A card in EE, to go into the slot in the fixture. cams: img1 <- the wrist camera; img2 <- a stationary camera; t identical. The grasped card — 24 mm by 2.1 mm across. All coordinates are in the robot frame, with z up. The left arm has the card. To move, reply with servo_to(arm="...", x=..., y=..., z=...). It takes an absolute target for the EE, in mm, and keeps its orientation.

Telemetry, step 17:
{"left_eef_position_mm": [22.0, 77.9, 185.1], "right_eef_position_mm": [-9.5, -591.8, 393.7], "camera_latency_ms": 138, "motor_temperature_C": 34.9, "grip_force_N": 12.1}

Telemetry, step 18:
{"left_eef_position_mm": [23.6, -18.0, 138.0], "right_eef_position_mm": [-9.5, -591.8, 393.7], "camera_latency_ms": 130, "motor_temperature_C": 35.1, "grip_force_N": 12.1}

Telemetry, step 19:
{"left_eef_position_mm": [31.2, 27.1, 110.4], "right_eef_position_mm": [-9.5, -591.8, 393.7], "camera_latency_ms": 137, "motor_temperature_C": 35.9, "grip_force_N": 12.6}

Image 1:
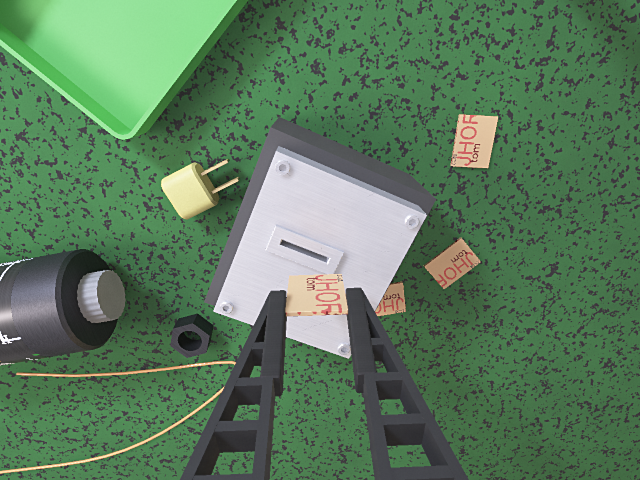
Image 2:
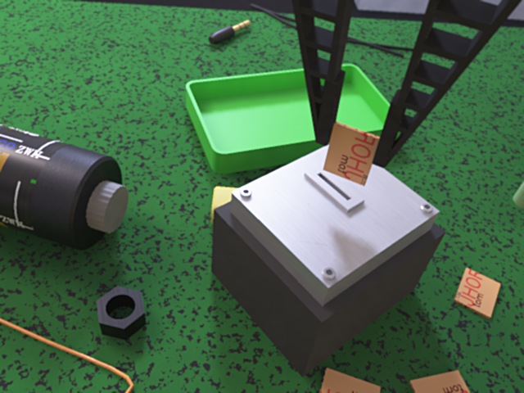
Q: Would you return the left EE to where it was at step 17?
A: servo_to(arm="left", x=22.0, y=77.9, z=185.1)
